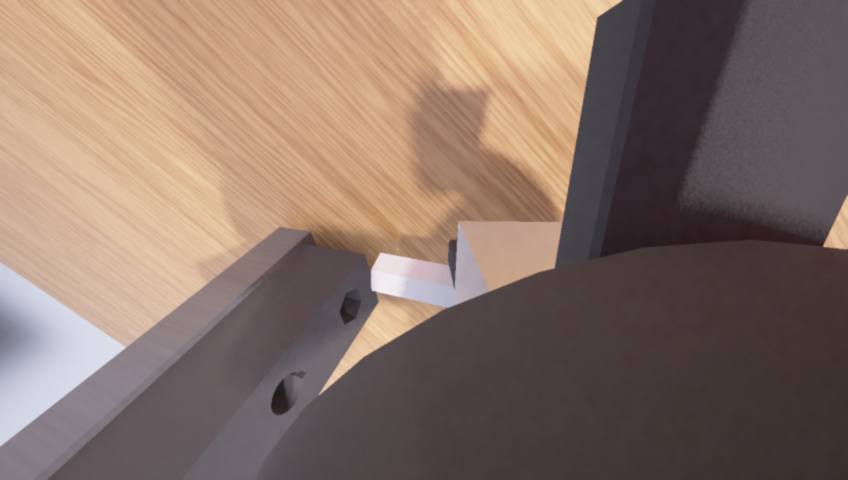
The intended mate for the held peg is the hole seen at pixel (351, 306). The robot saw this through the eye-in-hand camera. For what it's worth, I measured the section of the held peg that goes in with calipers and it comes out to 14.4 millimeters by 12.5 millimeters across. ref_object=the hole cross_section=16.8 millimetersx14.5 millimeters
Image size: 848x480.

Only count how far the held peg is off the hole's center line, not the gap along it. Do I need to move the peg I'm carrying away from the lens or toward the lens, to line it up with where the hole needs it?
I need to move it away from the lens.
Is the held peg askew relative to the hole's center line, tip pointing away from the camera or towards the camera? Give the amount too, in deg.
2 degrees towards
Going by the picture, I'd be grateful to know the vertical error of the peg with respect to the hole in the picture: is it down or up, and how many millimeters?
Up, 14.7 mm
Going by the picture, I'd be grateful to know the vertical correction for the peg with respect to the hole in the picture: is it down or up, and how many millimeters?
Down, 14.7 mm
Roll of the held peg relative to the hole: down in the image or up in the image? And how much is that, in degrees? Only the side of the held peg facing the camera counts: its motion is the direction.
19 degrees up
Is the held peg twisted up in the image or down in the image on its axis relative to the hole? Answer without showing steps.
Up
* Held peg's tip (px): (380, 272)
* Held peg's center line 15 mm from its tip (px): (422, 281)
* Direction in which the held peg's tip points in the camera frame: [-0.93, -0.16, 0.32]
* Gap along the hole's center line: 25.4 mm
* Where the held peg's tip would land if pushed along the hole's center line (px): (320, 261)
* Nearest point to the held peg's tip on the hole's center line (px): (402, 318)
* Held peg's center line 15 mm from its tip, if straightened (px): (421, 280)
